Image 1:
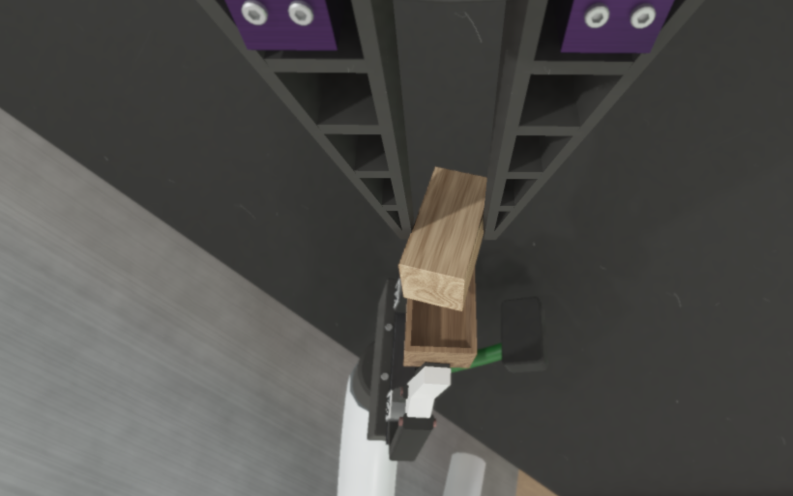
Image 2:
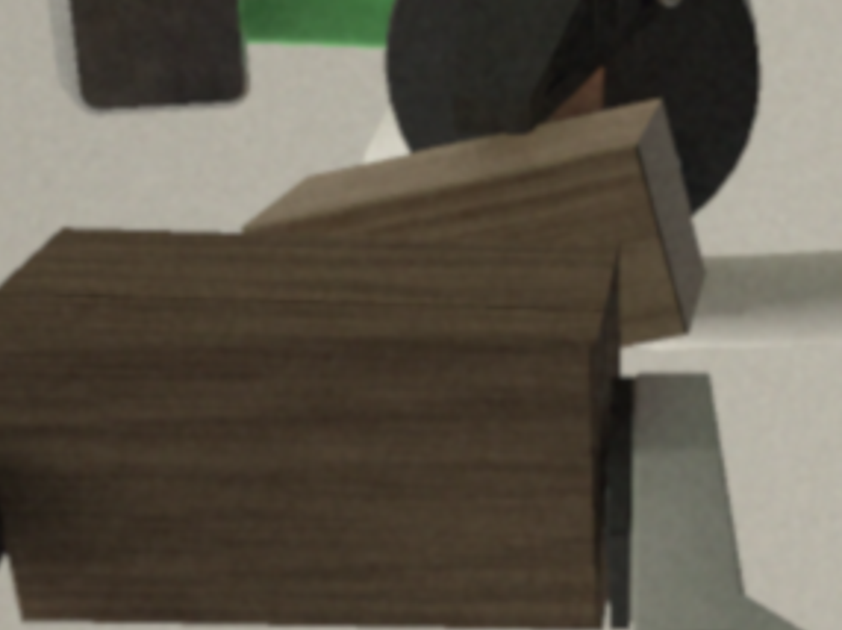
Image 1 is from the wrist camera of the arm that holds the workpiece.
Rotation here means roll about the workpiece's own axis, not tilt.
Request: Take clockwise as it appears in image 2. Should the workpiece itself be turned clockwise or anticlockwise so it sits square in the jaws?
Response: clockwise
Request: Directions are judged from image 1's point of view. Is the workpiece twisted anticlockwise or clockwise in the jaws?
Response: clockwise
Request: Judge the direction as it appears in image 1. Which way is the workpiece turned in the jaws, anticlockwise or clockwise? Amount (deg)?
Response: 15° clockwise
